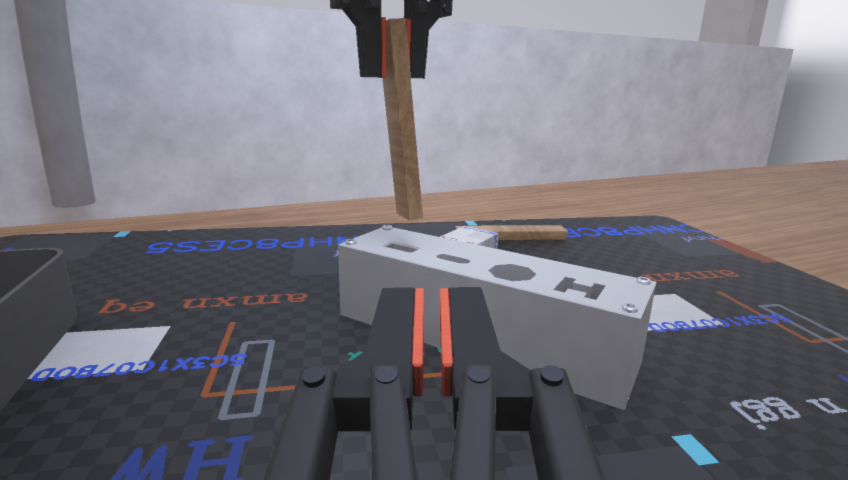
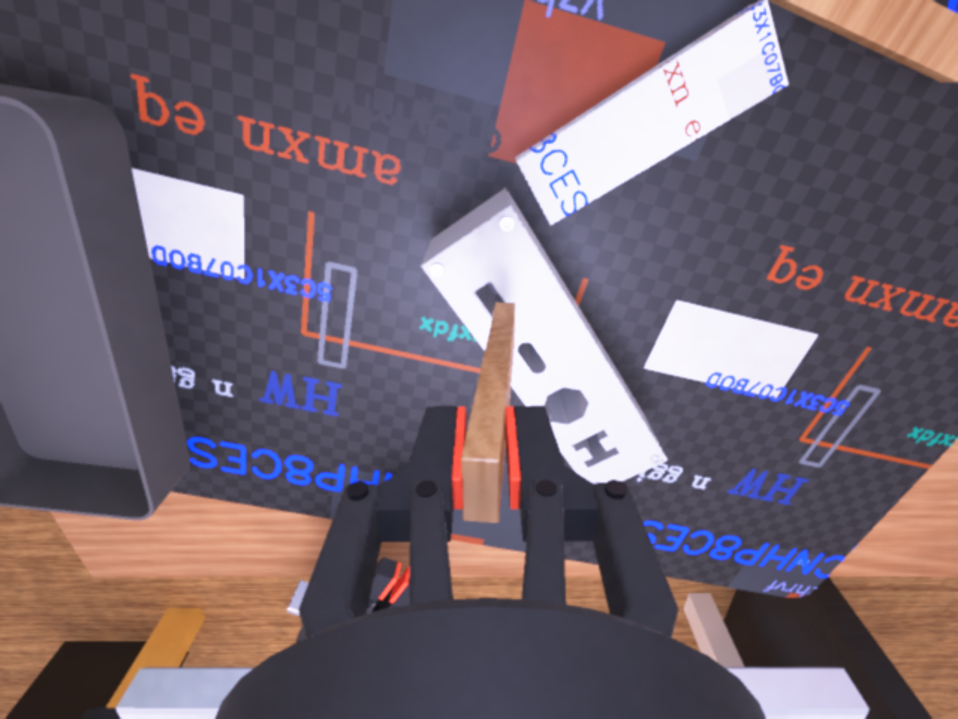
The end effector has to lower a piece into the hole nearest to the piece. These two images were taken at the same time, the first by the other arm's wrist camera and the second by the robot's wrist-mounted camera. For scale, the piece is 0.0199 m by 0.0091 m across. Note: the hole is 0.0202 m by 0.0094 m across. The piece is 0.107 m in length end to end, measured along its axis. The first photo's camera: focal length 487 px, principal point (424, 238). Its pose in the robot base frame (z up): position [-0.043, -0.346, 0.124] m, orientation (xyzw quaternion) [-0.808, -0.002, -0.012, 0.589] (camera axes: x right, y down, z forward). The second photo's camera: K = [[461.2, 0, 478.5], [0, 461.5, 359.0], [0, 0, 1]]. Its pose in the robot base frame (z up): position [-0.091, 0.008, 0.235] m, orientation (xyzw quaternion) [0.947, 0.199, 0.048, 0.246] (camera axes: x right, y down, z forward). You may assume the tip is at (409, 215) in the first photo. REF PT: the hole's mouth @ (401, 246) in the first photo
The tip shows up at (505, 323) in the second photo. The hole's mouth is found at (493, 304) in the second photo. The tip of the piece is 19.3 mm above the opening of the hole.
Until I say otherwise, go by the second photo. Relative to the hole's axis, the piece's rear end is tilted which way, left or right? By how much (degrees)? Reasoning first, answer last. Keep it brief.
Tip at (505, 323)
50 mm back along its center line: (497, 377)
If it were straight, that would be at (511, 382)
The difference has a component of 13.7 px left
At about 2.86 px/mm, that's 13.7 / 2.86 = 4.8 mm
Its rear end leans asin(4.8 / 50) = 6° that way, so its tip points right
Answer: 6° left

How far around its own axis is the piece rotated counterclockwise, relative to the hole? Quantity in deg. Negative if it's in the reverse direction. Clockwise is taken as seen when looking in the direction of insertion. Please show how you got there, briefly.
Across its tip, its midline runs from (496, 322) to (514, 323)
Matched to the hole, that would run from (497, 327) to (513, 318)
So it's rolled about 33° clockwise
Answer: -33

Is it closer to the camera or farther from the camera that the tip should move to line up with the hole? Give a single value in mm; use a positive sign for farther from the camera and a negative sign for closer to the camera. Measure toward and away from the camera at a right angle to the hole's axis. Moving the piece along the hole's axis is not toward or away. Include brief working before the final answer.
The second photo: tip at (505, 323), hole at (493, 304)
The first photo: tip at (409, 215), hole at (401, 246)
Let g be the gap along the axis, d the offset away from the second photo's camera, and s the offset to the right in the second photo
s ≈ 4.6 mm
In the second photo it looks 8.7 mm out along the axis: 0.38 g + 0.93 d - 0.03 s = 8.7
In the first photo it looks 18.5 mm out along the axis: 0.95 g - 0.29 d + 0.15 s = 18.5
Solving: g = 19.2 mm, d = 1.6 mm
Answer: -1.6

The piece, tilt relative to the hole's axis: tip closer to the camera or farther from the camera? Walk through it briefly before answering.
Tip at (505, 323)
50 mm back along its center line: (497, 377)
If it were straight, that would be at (511, 382)
The difference has a component of 5.6 px closer to the camera
At about 2.44 px/mm, that's 5.6 / 2.44 = 2.3 mm
Its rear end leans asin(2.3 / 50) = 3° that way, so its tip points farther from the camera
Answer: Farther
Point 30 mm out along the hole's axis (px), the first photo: (401, 198)
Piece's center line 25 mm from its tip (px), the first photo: (405, 174)
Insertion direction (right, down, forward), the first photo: [-0.02, 0.95, 0.31]
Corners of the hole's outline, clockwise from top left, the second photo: (474, 292), (490, 282), (513, 315), (497, 325)
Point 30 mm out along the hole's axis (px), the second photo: (495, 331)
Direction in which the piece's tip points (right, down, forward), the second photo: [0.11, -0.45, 0.89]
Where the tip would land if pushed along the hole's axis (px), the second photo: (503, 306)
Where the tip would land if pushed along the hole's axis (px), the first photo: (409, 246)
